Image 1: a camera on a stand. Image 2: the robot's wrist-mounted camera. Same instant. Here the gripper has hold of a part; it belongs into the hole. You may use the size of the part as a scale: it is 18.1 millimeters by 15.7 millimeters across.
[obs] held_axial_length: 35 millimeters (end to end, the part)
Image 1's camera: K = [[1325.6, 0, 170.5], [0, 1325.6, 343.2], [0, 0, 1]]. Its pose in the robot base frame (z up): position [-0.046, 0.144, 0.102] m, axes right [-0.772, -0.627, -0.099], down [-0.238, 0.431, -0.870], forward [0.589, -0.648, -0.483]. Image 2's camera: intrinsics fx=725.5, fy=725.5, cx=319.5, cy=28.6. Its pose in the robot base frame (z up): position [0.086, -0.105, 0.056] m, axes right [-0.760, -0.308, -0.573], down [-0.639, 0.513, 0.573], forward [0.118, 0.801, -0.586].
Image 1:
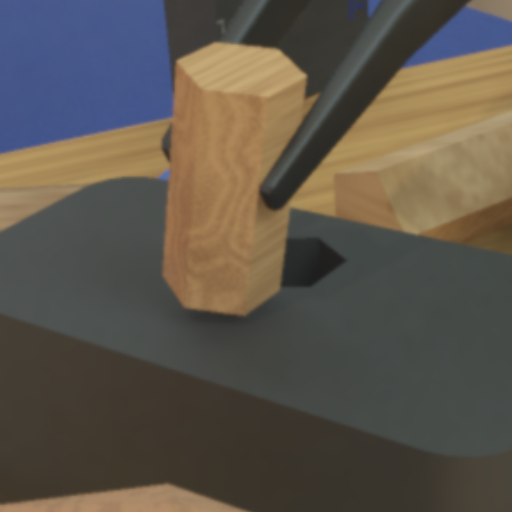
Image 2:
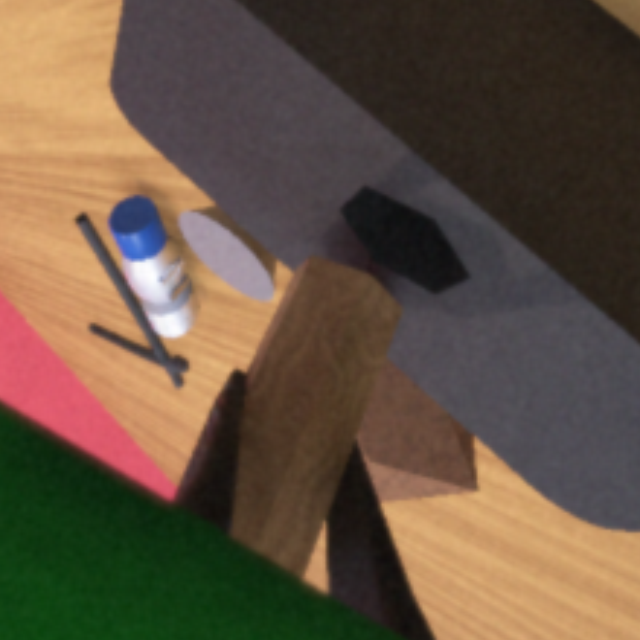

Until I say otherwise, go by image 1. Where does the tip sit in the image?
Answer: (220, 282)

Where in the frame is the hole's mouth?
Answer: (282, 261)

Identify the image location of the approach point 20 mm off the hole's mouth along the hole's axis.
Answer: (275, 146)

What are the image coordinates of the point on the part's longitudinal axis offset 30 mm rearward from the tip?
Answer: (237, 104)

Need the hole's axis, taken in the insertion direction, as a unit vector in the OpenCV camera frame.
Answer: [0.10, 0.87, 0.48]

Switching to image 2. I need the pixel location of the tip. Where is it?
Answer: (347, 288)

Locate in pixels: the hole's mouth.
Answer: (401, 241)

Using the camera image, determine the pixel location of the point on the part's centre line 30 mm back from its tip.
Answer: (256, 500)

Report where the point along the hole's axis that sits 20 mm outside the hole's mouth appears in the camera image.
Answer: (317, 364)

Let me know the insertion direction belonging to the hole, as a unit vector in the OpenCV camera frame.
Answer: [0.57, -0.57, 0.59]

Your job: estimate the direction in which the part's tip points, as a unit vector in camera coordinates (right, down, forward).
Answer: [0.41, -0.69, 0.60]

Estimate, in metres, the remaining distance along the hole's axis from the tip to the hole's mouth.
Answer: 0.0035 m

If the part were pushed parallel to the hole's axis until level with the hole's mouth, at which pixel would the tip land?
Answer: (360, 271)

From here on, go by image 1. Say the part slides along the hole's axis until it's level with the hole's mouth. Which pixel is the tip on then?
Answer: (222, 303)

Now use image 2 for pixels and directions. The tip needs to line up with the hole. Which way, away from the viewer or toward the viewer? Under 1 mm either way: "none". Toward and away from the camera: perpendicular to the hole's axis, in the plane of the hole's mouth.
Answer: toward

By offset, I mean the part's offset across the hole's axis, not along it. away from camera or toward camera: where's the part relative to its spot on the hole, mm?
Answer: away from camera, 16.1 mm

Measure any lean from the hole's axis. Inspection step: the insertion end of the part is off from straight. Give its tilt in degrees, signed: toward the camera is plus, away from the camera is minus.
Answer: 1.8°

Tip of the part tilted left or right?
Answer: Left

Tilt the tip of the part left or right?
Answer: Right

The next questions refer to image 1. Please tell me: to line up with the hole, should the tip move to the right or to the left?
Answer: right

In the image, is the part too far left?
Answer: Yes
